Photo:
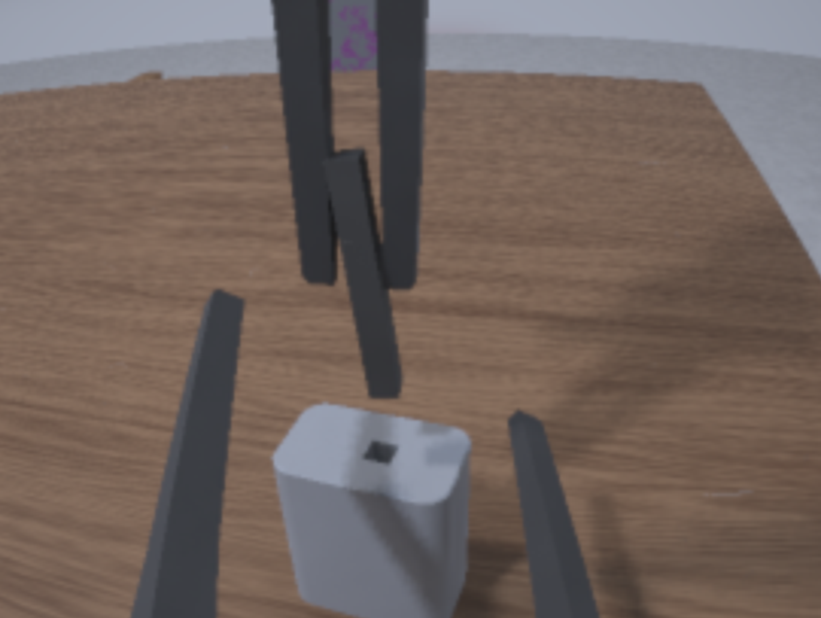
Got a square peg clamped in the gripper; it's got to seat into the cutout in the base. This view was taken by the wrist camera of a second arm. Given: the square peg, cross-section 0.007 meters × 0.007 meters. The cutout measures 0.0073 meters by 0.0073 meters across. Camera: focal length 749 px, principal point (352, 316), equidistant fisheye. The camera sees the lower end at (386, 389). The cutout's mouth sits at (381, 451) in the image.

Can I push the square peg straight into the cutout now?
No. Swing the square peg's upper end 5 deg right, pivoting on its lower end. Twist it 11 deg clockwise, as seen from its upper end. Move the square peg 2.3 mm left and 2.0 mm farther from the camera. Then guide it straight in.

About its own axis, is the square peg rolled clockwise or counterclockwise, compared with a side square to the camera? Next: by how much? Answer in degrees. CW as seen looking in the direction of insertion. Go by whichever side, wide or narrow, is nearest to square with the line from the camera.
Can't tell exactly from this view: probably between 32 deg clockwise and 7 deg counterclockwise. A closer look or another angle would help.

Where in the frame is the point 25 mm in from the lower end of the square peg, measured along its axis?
(369, 295)

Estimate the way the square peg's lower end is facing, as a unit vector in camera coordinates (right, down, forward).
[0.17, 0.86, 0.49]

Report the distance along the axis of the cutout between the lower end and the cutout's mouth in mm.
20.9 mm

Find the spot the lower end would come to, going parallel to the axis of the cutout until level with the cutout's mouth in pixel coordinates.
(390, 456)

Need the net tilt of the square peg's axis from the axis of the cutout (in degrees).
5
